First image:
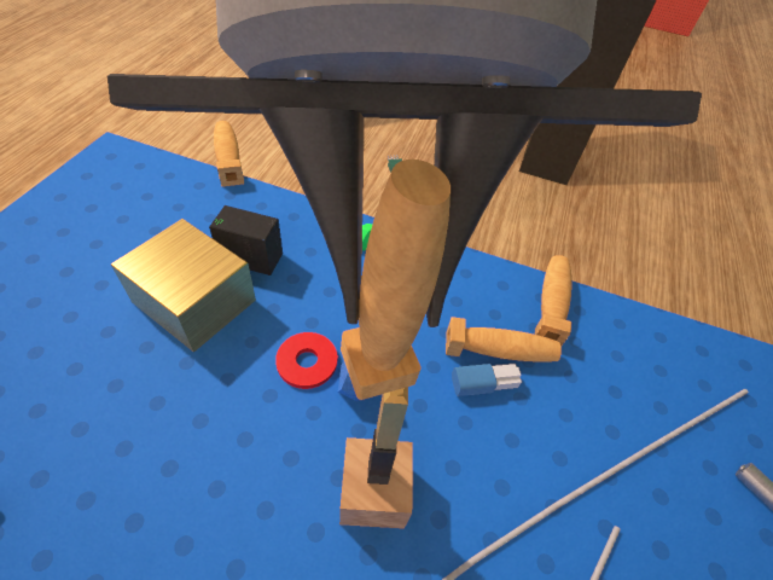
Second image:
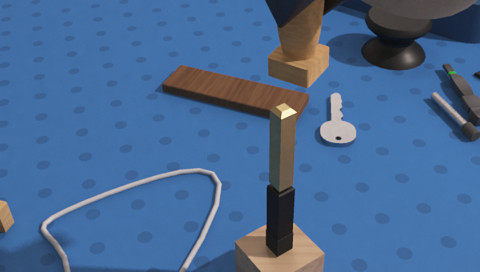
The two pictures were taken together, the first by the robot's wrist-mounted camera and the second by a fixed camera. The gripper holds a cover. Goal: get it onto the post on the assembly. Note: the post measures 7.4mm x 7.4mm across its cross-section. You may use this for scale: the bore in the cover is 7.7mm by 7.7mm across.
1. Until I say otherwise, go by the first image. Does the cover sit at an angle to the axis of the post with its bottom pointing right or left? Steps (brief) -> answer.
Bottom at (377, 365)
50 mm back along its center line: (406, 242)
If it were straight, that would be at (395, 241)
The difference has a component of 11.2 px right
At about 5.11 px/mm, that's 11.2 / 5.11 = 2.2 mm
Its rear end leans asin(2.2 / 50) = 3° that way, so its bottom points left
Final answer: left
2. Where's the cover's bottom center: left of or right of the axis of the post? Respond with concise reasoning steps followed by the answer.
Bottom at (377, 365), post at (397, 389)
Gap along the axis ≈ 14.0 mm
Pushed straight on, it lands at (374, 388)
Its miss has a component of 22.4 px left
Scale that way ≈ 3.32 px/mm
Offset = 22.4 / 3.32 = 6.7 mm
Final answer: left
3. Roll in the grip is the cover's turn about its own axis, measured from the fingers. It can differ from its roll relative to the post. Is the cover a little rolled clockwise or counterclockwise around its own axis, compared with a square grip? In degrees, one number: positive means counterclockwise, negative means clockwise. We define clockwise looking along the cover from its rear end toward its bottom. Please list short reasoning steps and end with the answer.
Across its bottom, its midline runs from (348, 373) to (405, 358)
Square in the fingers, that would run from (347, 362) to (407, 368)
So it's rolled about 22° counterclockwise
Final answer: 22
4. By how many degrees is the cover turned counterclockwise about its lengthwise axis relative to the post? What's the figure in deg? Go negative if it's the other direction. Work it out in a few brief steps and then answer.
Across its bottom, its midline runs from (348, 373) to (405, 358)
Matched to the post, that would run from (347, 362) to (407, 368)
So it's rolled about 22° counterclockwise
Final answer: 22
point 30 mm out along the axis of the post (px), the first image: (409, 336)
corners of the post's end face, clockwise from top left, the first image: (390, 383), (403, 384), (403, 396), (390, 395)
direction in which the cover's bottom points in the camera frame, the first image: [-0.13, 0.61, 0.78]
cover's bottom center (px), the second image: (298, 70)
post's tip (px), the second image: (283, 107)
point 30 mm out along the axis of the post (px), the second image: (285, 39)
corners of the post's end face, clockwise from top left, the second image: (275, 106), (284, 103), (290, 108), (282, 112)
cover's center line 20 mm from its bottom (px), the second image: (298, 23)
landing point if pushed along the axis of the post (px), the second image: (297, 101)
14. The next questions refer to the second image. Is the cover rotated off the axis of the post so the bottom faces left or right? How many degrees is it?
right, 2 degrees
